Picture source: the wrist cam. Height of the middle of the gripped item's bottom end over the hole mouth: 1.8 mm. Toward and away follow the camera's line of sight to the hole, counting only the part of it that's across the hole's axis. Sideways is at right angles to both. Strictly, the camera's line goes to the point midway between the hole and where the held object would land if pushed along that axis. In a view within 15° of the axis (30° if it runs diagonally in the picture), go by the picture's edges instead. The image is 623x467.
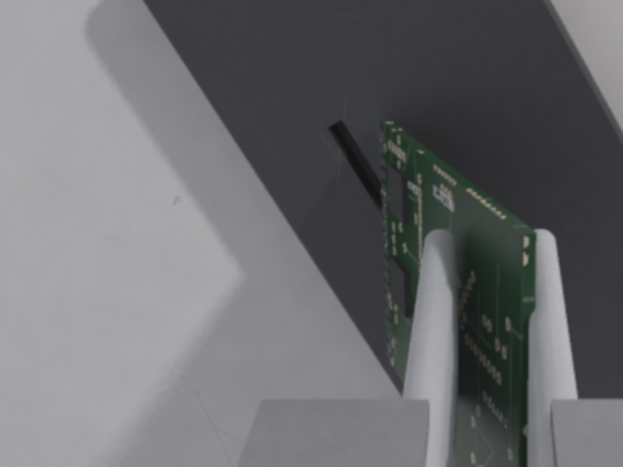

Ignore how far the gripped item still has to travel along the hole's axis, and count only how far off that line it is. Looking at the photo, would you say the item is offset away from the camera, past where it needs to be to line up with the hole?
Yes
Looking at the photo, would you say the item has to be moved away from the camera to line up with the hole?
No
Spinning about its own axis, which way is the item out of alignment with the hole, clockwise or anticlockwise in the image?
It's out clockwise.
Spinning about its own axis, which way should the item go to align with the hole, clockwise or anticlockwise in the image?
It should go anticlockwise.
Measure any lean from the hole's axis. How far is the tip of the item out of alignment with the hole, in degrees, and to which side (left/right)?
18 degrees, left
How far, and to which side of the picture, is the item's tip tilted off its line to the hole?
18° to the left
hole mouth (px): (401, 231)
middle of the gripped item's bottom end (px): (387, 241)
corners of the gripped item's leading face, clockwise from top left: (379, 120), (389, 120), (395, 353), (386, 354)
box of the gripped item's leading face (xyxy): [379, 120, 395, 354]
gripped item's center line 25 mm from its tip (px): (425, 287)
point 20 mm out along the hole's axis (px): (382, 265)
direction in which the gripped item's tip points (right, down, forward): [-0.29, -0.34, 0.89]
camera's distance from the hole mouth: 18.7 cm
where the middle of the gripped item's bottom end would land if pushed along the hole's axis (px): (389, 238)
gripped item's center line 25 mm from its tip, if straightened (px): (361, 287)
